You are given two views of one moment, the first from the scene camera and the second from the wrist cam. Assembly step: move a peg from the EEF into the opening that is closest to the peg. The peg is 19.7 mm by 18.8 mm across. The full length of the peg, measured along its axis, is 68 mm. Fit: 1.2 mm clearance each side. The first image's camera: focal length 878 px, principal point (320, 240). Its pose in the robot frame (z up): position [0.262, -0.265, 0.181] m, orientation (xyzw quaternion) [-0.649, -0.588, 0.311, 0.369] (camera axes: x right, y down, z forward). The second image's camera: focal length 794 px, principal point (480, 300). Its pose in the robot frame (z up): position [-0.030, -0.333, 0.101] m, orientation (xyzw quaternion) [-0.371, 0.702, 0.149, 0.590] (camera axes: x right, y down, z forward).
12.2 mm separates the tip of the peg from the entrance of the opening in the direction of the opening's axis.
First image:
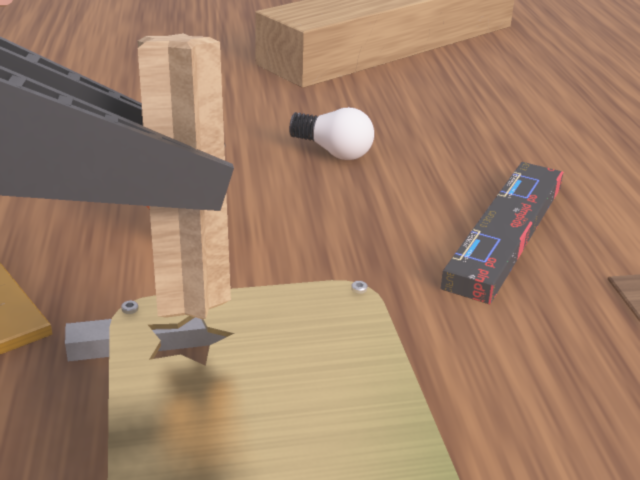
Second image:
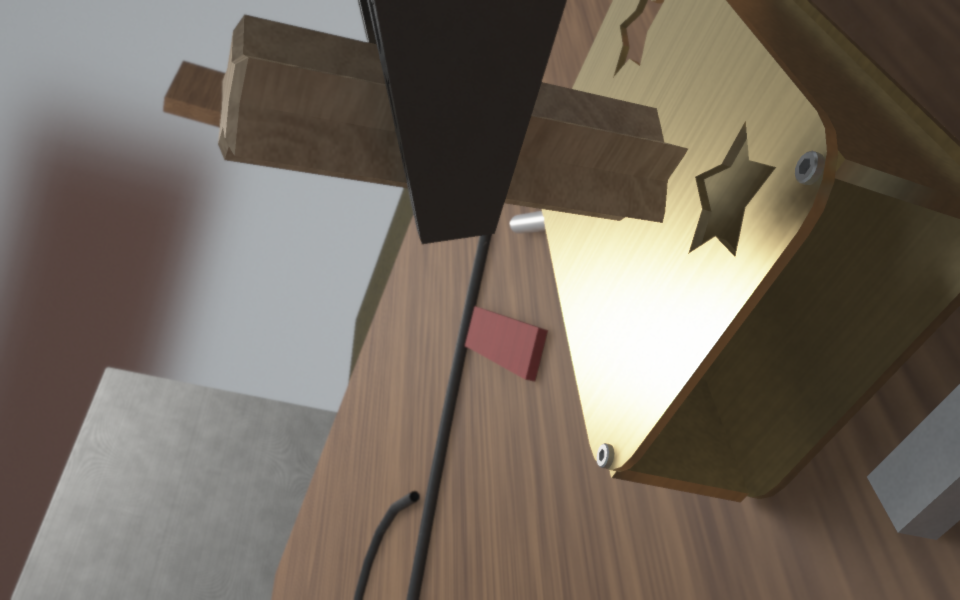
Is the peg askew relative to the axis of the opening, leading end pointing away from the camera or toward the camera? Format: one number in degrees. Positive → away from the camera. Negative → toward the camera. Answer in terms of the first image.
-12
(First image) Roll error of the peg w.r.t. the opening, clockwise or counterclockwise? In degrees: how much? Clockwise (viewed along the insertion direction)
0°
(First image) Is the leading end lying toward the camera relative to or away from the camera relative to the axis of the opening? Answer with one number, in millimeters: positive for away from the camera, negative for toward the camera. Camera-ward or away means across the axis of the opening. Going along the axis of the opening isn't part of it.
-3.0
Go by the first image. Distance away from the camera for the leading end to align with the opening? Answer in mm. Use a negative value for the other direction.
3.0
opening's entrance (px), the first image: (187, 337)
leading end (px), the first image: (190, 307)
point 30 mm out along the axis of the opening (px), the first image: (181, 243)
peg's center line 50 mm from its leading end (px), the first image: (179, 115)
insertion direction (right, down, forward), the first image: [-0.03, 0.84, 0.53]
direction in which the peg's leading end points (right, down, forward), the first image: [0.00, 0.94, 0.35]
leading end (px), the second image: (653, 172)
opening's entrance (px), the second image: (726, 195)
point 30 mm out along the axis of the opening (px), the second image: (560, 144)
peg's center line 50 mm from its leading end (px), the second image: (360, 117)
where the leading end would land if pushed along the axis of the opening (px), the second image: (716, 192)
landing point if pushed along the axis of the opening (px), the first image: (192, 344)
